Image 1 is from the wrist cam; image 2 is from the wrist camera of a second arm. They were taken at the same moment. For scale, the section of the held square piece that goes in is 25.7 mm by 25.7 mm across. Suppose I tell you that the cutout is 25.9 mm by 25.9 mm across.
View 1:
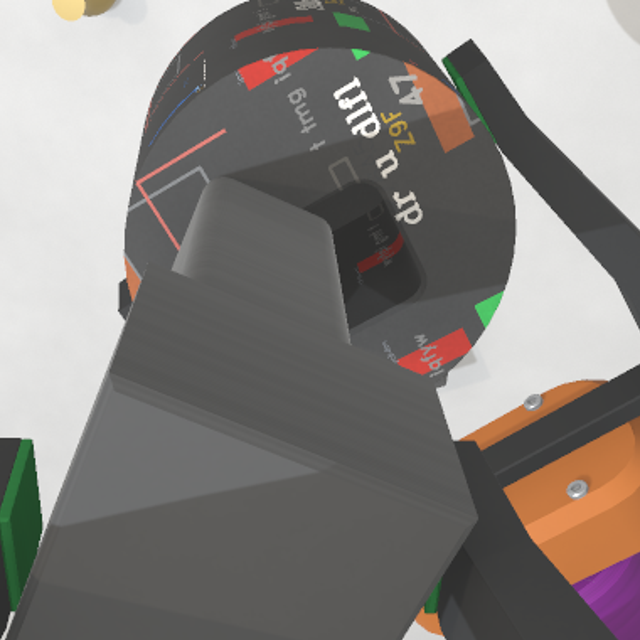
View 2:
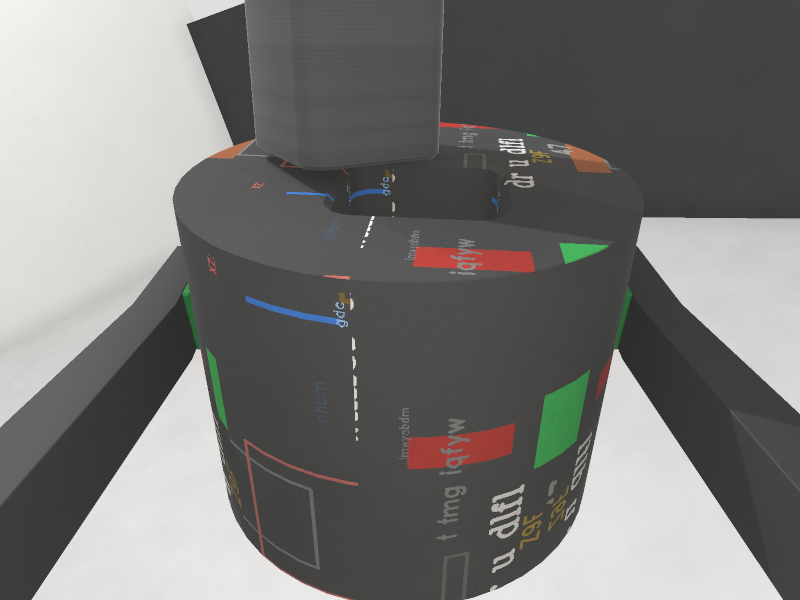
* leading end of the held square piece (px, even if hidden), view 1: x=248, y=260
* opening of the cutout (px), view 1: x=339, y=268
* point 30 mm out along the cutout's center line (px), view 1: x=357, y=336
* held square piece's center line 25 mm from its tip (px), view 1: x=245, y=304
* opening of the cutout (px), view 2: x=420, y=184
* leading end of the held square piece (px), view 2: x=345, y=151
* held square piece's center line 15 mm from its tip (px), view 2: x=343, y=60
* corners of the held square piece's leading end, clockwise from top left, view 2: x=254, y=146, x=372, y=136, x=442, y=157, x=310, y=172
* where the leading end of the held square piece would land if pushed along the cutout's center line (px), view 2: x=346, y=161
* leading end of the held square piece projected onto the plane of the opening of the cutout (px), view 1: x=248, y=256
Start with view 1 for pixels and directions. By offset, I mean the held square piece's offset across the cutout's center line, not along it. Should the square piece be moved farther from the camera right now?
Yes
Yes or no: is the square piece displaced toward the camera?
Yes
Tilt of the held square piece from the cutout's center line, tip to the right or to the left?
right
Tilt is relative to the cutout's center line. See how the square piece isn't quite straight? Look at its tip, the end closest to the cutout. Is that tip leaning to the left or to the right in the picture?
Right
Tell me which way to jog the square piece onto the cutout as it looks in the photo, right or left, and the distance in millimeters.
Right, 16.8 millimeters
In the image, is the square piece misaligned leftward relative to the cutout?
Yes
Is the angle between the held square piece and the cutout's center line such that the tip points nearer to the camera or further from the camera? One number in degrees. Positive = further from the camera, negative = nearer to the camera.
5.4
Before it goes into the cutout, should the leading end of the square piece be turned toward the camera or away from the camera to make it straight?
toward
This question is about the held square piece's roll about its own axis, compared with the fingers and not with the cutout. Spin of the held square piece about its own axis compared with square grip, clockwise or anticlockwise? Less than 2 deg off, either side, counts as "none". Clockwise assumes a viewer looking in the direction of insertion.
clockwise
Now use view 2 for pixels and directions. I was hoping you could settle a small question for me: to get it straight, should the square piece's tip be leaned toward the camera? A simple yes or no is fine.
No
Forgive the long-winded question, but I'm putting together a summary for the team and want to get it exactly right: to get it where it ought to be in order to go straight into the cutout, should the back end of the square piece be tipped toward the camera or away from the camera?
Toward
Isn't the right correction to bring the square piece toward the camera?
Yes
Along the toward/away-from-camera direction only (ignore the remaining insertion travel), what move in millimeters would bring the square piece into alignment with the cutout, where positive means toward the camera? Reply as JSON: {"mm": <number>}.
{"mm": 12.5}
